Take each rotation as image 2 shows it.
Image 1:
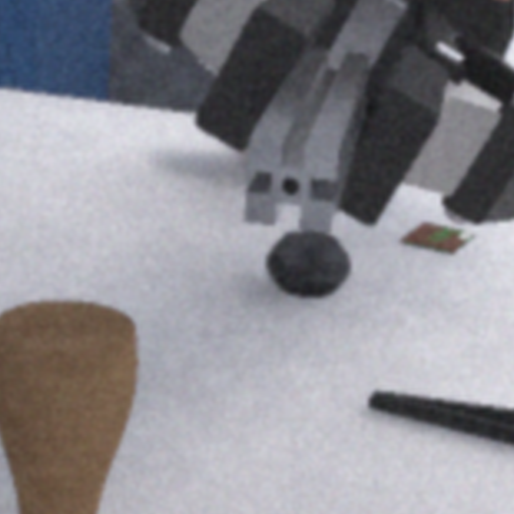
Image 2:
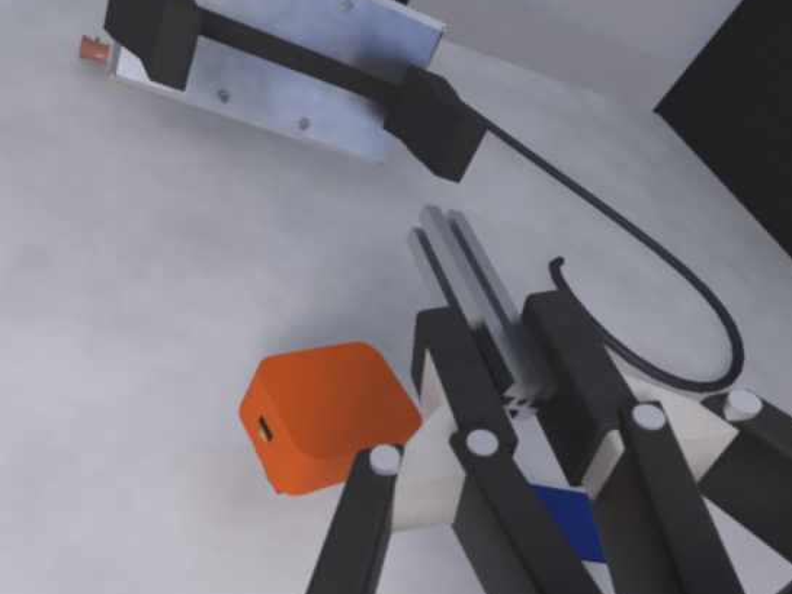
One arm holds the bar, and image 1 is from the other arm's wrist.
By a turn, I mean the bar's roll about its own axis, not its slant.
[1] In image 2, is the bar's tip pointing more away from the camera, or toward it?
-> away

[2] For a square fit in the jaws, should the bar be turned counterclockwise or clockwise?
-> counterclockwise
